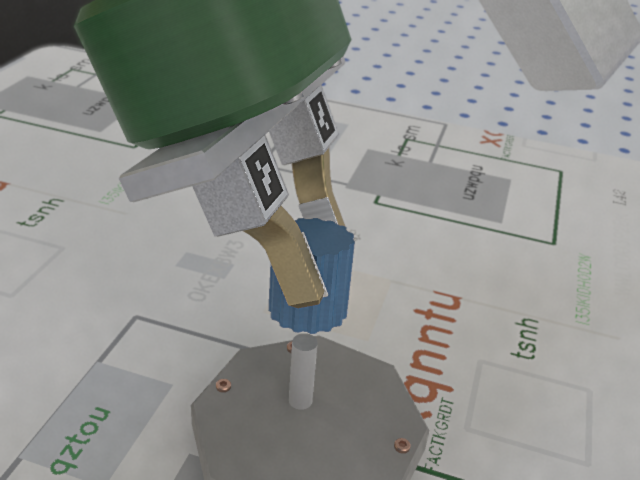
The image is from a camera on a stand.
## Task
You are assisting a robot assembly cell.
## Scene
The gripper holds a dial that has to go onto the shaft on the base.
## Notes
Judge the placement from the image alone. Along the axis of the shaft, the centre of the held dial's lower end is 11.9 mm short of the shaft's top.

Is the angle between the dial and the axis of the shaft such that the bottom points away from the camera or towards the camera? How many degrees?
Towards, 8°

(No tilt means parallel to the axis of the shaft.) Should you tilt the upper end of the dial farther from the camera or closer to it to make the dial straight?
closer

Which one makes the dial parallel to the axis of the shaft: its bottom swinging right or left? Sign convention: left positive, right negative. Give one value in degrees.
0

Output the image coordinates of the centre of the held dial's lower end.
[307, 311]

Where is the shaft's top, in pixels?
[305, 342]

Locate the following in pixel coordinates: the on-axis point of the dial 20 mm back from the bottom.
[312, 248]

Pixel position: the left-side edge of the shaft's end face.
[292, 341]

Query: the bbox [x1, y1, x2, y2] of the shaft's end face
[292, 333, 317, 351]

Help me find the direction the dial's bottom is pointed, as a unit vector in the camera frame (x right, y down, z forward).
[-0.07, 0.88, 0.46]

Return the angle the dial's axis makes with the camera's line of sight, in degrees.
57°

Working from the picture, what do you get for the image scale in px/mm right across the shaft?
3.4

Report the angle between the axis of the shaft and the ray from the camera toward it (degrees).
46°

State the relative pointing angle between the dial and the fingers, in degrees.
25°

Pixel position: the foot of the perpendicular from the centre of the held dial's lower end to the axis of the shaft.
[307, 311]

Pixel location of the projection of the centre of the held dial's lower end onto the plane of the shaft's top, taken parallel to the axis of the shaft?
[305, 342]
